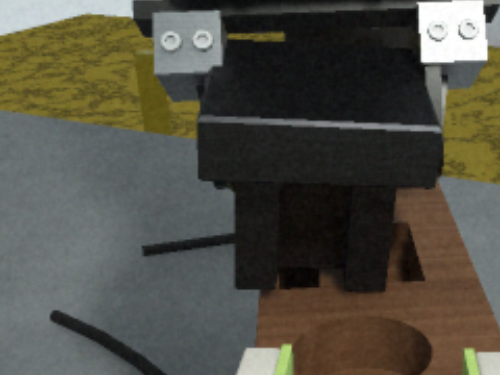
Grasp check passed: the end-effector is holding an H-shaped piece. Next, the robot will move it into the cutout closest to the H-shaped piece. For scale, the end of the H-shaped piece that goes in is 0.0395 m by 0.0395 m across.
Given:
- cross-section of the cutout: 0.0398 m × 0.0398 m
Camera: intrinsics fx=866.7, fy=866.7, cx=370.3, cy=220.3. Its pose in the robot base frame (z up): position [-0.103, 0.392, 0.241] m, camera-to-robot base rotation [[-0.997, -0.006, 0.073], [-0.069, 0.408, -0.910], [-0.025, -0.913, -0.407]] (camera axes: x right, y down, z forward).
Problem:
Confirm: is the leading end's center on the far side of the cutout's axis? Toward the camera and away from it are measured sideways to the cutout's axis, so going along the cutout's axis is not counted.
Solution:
no
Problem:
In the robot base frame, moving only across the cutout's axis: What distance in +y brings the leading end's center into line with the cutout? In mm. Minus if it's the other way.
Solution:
-8.5
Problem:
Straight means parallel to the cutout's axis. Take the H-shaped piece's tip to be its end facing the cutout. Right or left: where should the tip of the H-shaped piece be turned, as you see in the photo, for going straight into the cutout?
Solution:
right
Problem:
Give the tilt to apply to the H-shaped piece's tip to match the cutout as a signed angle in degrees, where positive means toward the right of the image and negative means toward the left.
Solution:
+6°
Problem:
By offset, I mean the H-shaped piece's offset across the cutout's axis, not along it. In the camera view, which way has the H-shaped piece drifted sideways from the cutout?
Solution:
To the left
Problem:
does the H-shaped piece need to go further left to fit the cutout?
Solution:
no
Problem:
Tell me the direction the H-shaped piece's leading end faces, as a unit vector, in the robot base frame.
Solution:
[0.11, -0.10, -0.99]
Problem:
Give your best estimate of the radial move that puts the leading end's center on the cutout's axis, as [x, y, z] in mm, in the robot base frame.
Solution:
[-10.2, -8.5, 0.0]
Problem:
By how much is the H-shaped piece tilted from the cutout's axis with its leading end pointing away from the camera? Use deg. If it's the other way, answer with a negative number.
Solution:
6
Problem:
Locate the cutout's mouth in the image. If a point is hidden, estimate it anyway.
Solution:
(348, 253)
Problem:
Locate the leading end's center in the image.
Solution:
(309, 253)
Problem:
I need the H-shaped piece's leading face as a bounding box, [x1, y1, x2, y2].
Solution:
[239, 218, 378, 292]
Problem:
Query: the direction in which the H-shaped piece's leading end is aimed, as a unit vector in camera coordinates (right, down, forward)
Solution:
[-0.08, 0.86, 0.50]
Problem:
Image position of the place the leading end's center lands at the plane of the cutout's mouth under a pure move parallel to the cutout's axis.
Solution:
(309, 266)
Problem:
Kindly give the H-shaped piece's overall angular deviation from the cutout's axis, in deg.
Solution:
9 deg
